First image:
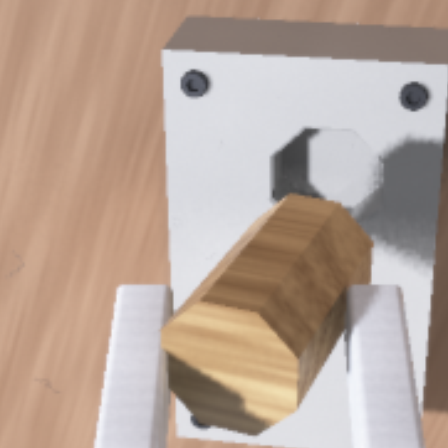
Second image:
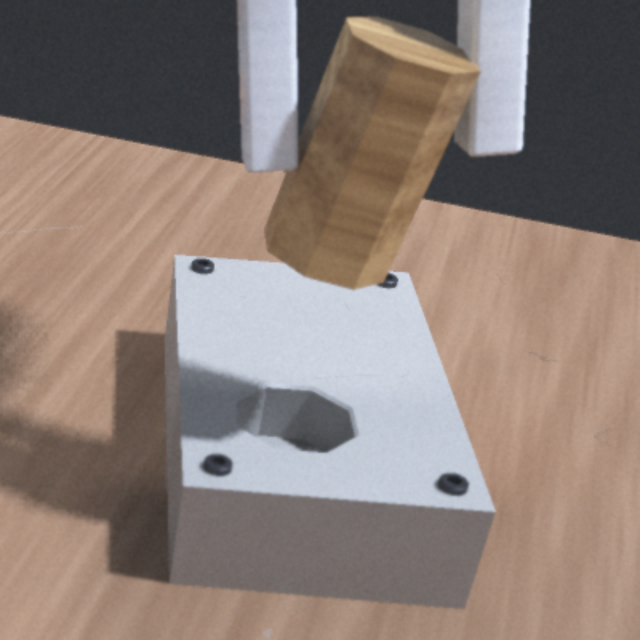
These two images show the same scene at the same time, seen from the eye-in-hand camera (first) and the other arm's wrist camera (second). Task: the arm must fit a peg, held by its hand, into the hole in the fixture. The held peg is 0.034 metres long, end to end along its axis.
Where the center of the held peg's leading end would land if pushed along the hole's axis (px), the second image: (290, 424)
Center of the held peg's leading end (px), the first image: (312, 253)
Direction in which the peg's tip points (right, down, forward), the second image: [-0.24, 0.79, 0.57]
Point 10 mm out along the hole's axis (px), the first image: (320, 207)
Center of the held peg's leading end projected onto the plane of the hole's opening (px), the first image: (334, 170)
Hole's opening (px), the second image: (295, 416)

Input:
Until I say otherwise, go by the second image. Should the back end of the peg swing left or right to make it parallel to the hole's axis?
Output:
Left

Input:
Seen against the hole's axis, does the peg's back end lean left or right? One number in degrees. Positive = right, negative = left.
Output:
+11

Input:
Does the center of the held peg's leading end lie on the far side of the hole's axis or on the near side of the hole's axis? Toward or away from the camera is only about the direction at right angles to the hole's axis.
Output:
Near side

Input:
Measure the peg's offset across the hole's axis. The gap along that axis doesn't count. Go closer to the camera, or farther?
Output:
Farther.
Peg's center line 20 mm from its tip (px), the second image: (374, 135)
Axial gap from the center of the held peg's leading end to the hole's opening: 31.1 mm
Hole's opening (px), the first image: (327, 182)
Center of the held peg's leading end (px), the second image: (322, 255)
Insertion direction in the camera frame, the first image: [0.16, -0.46, 0.87]
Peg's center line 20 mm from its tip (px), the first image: (265, 317)
